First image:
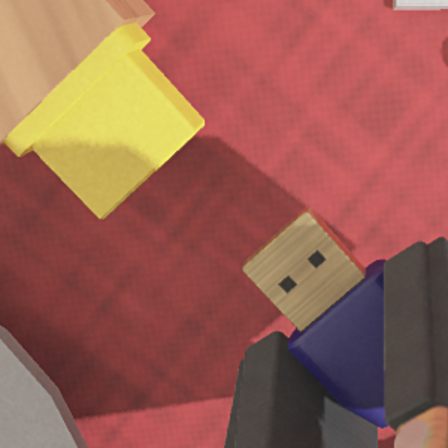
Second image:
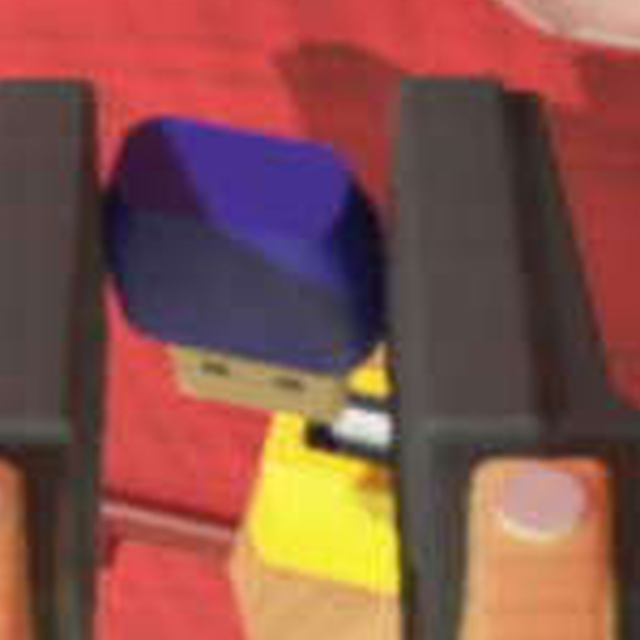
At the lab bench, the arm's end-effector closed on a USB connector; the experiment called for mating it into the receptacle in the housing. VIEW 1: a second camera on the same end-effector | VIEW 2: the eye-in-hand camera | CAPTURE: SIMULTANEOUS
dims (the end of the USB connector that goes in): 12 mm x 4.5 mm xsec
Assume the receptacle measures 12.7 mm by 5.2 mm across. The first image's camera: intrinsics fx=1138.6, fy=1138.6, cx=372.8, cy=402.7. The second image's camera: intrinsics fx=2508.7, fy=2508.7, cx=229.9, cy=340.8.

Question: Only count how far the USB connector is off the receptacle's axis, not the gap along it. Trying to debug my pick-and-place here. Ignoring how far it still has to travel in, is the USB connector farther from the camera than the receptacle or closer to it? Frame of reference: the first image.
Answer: Closer

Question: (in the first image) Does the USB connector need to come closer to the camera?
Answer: No.

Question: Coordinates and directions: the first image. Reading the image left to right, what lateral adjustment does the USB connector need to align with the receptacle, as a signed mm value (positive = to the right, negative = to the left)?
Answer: -6 mm

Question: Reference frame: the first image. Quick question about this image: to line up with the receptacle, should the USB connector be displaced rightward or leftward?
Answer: It should be displaced leftward.

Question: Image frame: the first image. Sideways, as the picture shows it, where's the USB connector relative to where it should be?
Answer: Too far right
